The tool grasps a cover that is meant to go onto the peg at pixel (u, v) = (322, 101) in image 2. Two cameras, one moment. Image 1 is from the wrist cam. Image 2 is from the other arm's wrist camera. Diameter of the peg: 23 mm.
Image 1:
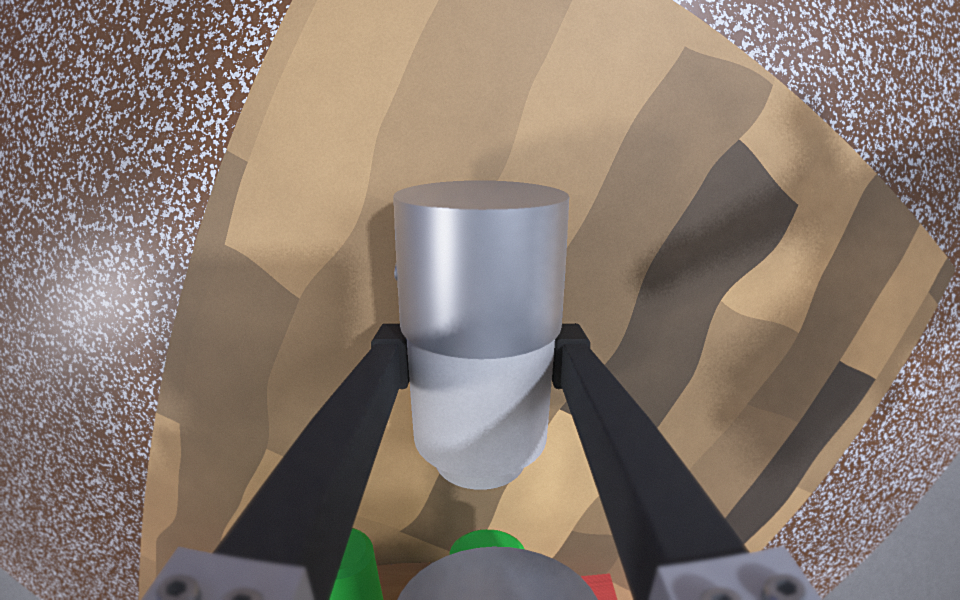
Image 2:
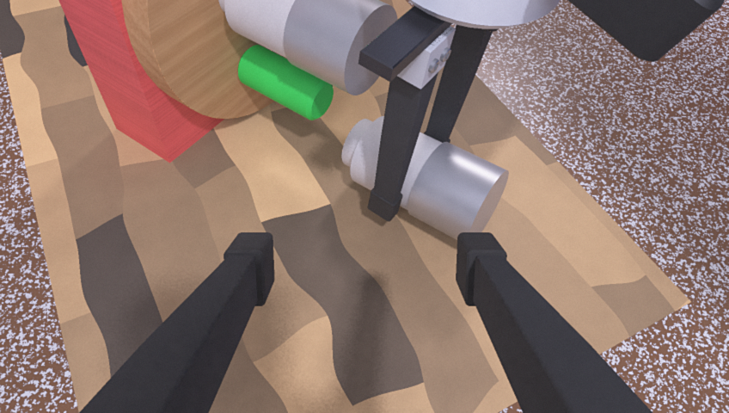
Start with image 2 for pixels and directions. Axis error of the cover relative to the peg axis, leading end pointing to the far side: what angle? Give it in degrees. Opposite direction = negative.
1.8
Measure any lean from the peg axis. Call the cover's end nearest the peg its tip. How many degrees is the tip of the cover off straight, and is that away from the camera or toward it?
1.8°, away from the camera
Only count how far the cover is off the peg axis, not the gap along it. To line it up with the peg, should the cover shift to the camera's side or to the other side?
the camera's side
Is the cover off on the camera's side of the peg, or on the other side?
the other side
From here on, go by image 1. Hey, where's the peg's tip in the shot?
[487, 551]
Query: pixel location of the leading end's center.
[480, 460]
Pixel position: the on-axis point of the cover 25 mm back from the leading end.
[480, 390]
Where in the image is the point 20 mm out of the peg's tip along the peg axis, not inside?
[488, 502]
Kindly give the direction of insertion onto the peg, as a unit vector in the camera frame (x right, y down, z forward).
[0.00, 0.94, 0.33]
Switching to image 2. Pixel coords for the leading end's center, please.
[356, 141]
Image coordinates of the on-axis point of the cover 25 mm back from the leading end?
[395, 161]
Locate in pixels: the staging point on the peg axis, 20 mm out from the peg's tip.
[353, 118]
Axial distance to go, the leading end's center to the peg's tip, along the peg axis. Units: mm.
21 mm
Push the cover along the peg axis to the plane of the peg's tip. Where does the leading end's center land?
[325, 125]
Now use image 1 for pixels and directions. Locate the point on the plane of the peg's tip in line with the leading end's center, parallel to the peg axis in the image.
[480, 510]
